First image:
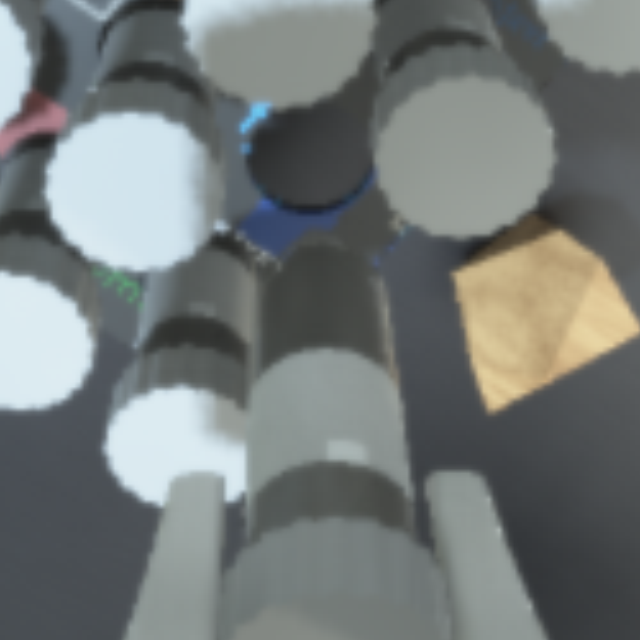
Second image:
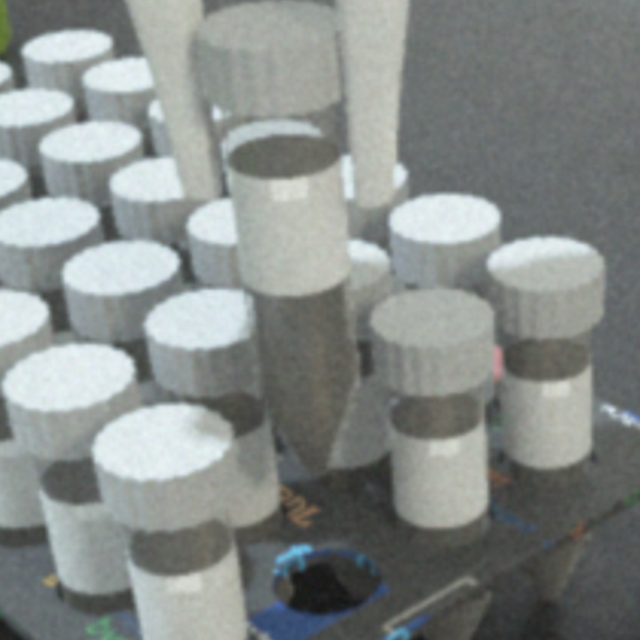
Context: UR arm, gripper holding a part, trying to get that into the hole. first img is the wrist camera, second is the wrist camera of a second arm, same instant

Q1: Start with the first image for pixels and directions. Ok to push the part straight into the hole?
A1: Yes. It's lined up and straight, so guide it straight in.
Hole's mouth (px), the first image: (310, 159)
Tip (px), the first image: (315, 240)
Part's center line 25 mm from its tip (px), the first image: (321, 349)
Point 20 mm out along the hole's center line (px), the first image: (313, 226)
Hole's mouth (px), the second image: (326, 581)
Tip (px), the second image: (316, 469)
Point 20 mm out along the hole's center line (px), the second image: (316, 486)
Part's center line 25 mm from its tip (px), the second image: (302, 337)
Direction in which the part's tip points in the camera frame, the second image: [0.02, 0.81, 0.58]
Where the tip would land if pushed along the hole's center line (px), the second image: (328, 581)
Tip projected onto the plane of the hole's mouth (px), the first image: (312, 159)
